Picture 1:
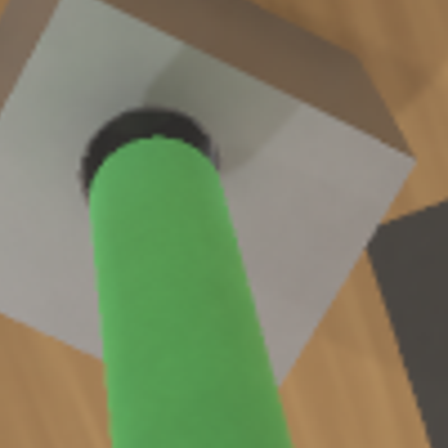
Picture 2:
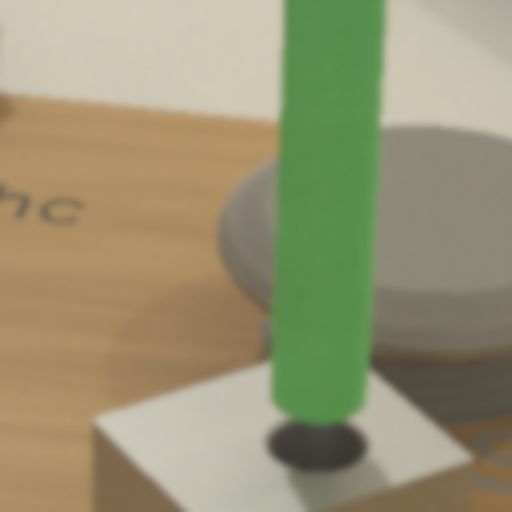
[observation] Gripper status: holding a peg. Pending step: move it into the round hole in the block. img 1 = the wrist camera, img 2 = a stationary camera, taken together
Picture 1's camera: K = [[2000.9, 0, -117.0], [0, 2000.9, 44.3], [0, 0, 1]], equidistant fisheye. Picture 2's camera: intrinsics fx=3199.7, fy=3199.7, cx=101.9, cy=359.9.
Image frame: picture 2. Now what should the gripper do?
It's lined up and straight, so push it straight in.
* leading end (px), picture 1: x=156, y=201
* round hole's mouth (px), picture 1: x=150, y=174
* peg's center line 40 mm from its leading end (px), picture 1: x=191, y=391
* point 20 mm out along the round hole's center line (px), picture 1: x=166, y=252
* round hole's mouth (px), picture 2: x=316, y=443
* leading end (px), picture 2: x=318, y=396
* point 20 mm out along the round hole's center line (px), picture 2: x=322, y=314
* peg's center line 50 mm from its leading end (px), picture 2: x=333, y=53
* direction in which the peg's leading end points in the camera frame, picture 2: [0.00, 0.84, 0.54]
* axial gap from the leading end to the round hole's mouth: 7 mm
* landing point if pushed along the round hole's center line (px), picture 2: x=316, y=443
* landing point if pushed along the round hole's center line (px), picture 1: x=151, y=174
